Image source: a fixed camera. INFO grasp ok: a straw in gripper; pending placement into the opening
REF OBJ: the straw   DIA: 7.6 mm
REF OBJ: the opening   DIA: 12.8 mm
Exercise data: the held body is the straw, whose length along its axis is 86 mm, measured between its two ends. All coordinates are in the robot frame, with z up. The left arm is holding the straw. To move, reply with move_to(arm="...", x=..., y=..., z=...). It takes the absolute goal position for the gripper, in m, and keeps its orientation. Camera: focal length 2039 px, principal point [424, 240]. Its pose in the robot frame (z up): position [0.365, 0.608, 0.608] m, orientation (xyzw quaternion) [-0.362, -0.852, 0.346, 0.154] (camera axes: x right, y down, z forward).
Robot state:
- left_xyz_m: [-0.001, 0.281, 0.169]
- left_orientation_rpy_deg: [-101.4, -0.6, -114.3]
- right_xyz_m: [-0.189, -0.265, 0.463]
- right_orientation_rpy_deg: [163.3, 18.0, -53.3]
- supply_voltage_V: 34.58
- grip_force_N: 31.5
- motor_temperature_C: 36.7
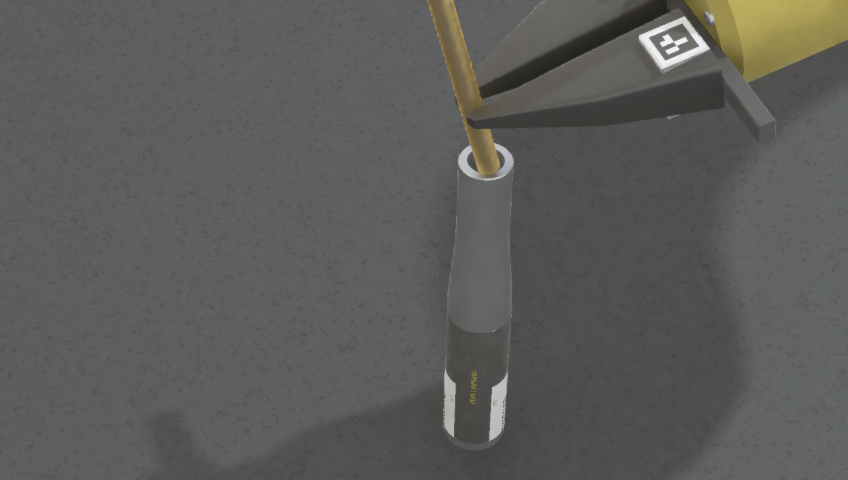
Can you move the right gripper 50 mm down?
move_to(arm="right", x=-0.189, y=-0.265, z=0.413)
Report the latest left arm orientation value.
[-101.4, -0.6, -114.3]
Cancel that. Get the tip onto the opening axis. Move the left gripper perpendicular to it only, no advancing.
move_to(arm="left", x=-0.004, y=0.277, z=0.169)
